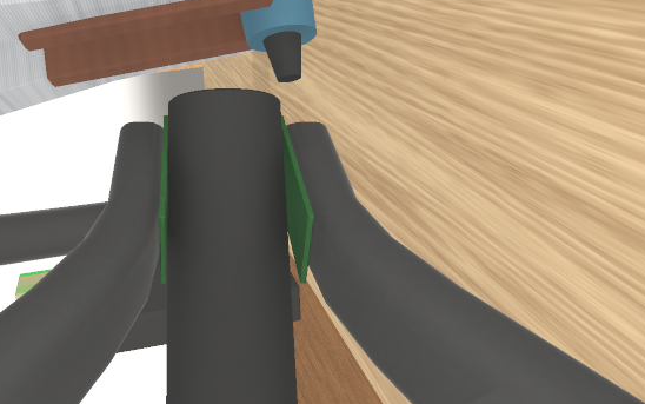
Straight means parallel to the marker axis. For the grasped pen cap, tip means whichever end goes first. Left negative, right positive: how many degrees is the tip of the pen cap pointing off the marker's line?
6°
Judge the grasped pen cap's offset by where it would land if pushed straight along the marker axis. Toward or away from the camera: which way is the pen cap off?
Toward the camera
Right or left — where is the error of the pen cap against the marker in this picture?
Left
